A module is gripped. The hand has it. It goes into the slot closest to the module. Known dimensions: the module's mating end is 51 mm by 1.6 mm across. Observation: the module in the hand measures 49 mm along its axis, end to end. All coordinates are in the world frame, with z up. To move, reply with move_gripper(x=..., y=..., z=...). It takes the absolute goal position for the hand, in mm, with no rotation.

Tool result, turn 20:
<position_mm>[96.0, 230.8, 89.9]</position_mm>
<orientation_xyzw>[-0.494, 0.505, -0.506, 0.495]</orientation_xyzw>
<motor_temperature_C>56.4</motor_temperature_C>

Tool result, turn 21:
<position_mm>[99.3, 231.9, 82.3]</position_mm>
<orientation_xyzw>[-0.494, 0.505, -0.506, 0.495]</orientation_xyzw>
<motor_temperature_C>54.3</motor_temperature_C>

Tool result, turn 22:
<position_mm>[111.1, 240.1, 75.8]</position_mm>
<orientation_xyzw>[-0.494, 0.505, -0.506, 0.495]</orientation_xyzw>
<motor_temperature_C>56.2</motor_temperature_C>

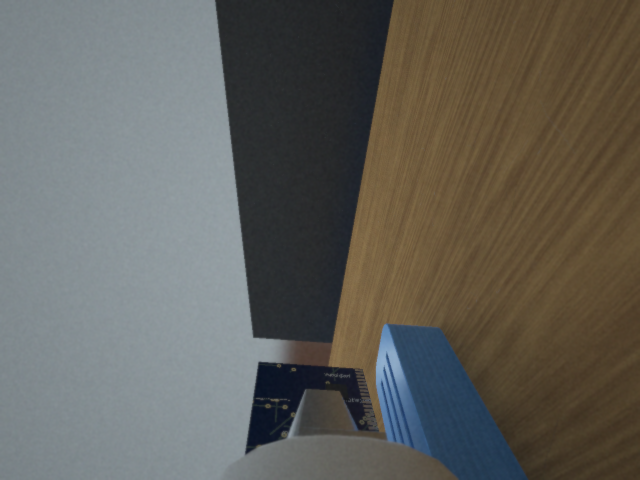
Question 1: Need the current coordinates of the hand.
[111.1, 240.1, 75.8]
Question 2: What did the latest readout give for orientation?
[-0.494, 0.505, -0.506, 0.495]
